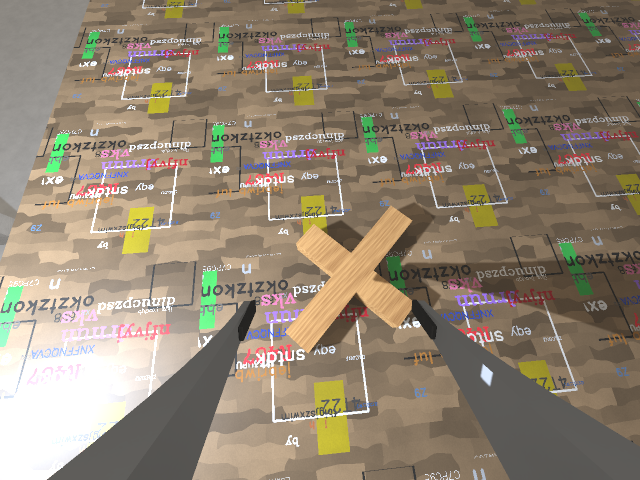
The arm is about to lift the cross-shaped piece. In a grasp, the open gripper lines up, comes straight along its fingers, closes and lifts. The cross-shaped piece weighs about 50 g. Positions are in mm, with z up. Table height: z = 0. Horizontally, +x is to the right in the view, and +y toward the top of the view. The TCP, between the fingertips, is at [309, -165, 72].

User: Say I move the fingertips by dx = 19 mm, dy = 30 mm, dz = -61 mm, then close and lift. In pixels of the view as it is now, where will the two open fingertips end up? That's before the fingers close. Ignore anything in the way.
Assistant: [298, 276] and [404, 275]

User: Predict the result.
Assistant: It's held firmly, and lifts cleanly.

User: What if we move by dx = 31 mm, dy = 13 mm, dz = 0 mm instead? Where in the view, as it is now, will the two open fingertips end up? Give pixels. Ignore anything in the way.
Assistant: [312, 281] and [462, 281]

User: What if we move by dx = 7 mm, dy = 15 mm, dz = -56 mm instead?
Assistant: [282, 293] and [393, 293]

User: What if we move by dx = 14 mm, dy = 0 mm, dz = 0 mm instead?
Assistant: [281, 305] and [436, 304]

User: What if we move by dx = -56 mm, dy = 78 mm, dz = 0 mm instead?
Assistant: [178, 181] and [310, 181]

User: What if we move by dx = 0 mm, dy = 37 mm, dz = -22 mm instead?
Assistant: [267, 253] and [394, 253]

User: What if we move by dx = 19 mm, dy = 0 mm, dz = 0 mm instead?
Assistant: [290, 305] and [445, 305]
